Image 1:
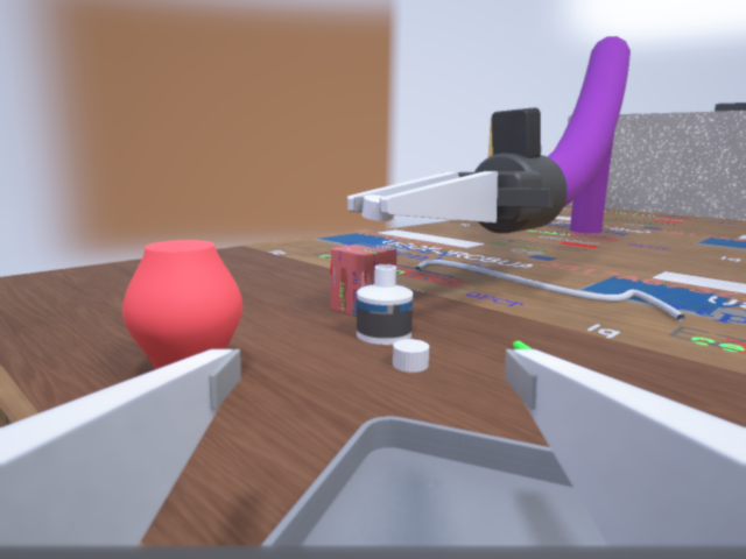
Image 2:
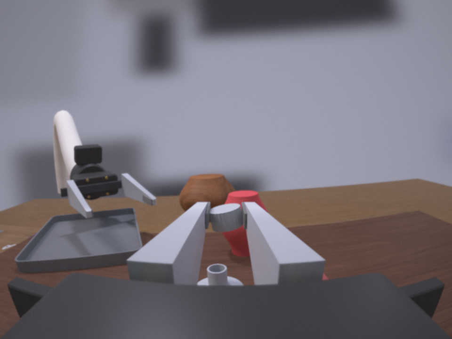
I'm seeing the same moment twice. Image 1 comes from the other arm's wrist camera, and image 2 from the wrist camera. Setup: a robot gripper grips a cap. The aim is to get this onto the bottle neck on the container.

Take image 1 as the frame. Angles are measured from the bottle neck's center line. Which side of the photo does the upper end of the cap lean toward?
The right.
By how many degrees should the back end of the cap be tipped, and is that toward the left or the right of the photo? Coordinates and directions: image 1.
6°, toward the left.
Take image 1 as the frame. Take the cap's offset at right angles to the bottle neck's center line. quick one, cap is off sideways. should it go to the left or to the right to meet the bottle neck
to the right
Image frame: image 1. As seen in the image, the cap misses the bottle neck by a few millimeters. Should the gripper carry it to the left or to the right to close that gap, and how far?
To the right, 5.8 mm
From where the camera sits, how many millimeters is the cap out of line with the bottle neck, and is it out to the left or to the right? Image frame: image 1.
5.8 mm, to the left
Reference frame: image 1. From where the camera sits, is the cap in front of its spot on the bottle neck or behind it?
behind
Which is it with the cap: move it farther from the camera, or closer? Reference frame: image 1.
Move it closer to the camera, 7.2 mm.
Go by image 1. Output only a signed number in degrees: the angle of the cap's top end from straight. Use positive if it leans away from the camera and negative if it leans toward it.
-6
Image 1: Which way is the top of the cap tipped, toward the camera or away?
toward
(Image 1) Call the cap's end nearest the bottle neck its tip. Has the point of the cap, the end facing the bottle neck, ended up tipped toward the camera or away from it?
Away from it
